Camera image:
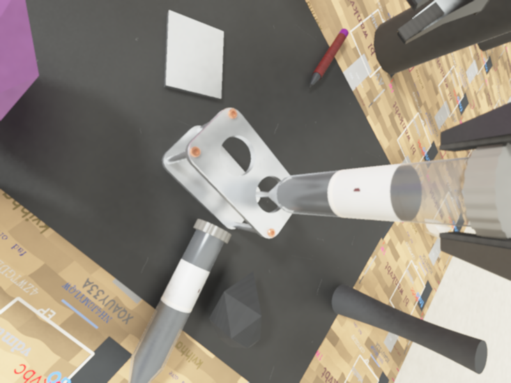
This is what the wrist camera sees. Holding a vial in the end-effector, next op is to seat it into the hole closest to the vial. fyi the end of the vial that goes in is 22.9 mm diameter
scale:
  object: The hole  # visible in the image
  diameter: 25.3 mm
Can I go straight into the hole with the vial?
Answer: Yes. It's lined up and straight, so slide it straight in.
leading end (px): (271, 194)
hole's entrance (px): (271, 194)
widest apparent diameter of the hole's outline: 38 px
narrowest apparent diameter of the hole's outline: 30 px
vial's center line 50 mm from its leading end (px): (328, 193)
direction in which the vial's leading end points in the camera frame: [-0.53, 0.02, 0.85]
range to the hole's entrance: 18.2 cm
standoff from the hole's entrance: 0.2 mm
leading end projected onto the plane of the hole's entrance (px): (271, 194)
